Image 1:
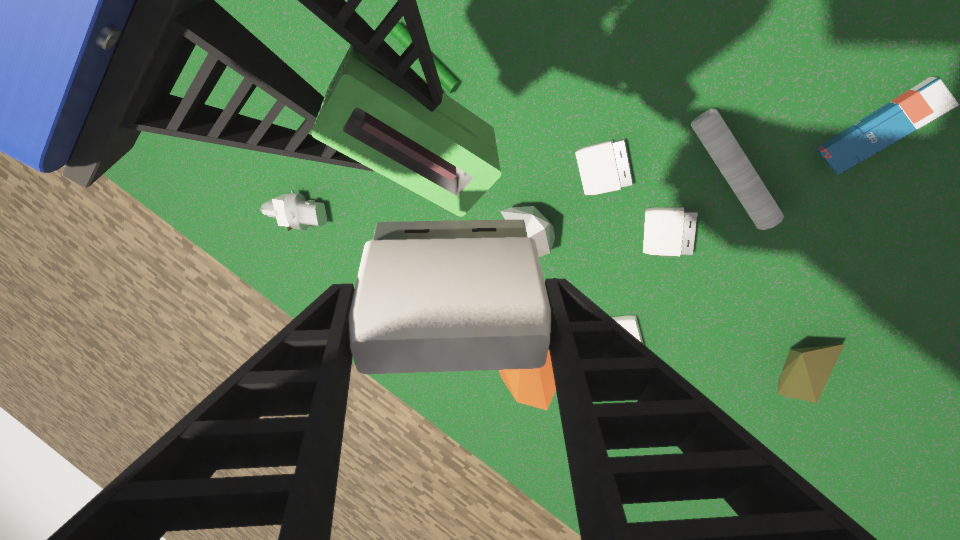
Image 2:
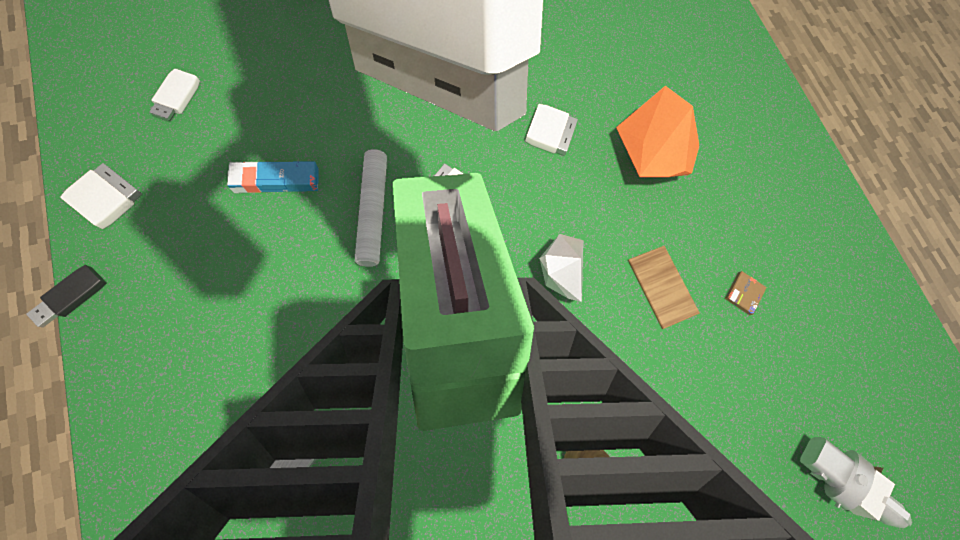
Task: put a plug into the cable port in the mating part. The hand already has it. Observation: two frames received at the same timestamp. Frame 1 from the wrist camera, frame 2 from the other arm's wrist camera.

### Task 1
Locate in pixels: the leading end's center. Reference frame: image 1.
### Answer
[451, 232]

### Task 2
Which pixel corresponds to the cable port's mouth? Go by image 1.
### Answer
[411, 155]

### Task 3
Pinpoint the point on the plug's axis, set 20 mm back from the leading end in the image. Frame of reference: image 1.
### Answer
[451, 295]

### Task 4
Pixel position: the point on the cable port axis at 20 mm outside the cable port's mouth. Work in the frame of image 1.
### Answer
[407, 206]

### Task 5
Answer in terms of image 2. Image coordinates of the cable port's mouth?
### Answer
[450, 241]

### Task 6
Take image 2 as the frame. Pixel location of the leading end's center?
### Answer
[433, 90]

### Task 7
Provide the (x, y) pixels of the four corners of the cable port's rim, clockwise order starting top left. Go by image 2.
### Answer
[421, 191], [458, 188], [490, 309], [440, 315]

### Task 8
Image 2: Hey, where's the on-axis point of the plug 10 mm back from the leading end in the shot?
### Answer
[425, 21]

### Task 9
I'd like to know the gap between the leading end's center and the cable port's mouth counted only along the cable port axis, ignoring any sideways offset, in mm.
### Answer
21.9 mm

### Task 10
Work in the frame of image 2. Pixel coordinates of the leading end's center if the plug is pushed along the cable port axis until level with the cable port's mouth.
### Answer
[439, 206]

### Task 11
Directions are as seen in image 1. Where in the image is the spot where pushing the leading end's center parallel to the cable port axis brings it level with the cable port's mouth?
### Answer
[449, 175]

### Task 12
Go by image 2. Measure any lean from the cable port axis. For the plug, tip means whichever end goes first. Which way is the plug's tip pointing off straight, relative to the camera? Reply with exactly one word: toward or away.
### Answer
away

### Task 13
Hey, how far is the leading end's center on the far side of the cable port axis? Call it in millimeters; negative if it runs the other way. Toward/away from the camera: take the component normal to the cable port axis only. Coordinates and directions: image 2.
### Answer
11.0

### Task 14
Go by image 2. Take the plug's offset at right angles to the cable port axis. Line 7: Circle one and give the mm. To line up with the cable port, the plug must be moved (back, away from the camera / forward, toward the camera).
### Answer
Forward, toward the camera, 11.0 mm

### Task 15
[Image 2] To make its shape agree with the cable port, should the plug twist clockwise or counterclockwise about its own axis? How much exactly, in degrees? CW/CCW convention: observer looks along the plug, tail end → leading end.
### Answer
clockwise, 37 deg

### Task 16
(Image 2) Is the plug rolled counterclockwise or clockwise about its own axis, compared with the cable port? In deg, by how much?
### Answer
counterclockwise, 37 deg

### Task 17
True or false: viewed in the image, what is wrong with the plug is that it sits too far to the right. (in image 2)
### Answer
False

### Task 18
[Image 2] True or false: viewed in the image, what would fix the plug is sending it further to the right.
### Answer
True

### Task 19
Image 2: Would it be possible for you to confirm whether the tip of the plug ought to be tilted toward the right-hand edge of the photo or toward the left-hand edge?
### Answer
It ought to be tilted toward the left-hand edge.
